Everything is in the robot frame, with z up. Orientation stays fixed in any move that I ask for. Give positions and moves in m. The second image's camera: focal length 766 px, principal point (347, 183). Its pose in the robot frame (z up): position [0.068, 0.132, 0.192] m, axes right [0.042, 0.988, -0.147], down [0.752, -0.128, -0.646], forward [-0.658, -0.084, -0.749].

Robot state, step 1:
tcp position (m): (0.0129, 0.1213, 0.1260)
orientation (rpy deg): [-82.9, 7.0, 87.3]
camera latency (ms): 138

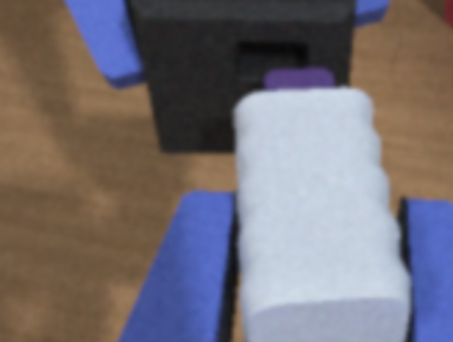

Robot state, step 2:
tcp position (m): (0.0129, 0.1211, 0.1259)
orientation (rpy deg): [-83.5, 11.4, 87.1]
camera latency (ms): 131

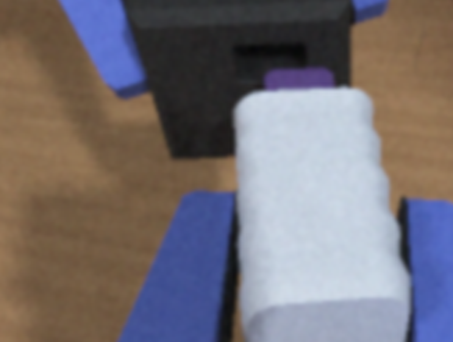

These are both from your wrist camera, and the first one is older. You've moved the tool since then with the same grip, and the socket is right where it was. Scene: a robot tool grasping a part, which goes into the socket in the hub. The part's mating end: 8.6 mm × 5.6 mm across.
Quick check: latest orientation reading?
[-83.5, 11.4, 87.1]
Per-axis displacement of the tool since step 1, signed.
(0.0000, -0.0002, -0.0001)
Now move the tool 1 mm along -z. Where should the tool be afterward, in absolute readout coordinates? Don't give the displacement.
(0.0129, 0.1211, 0.1249)
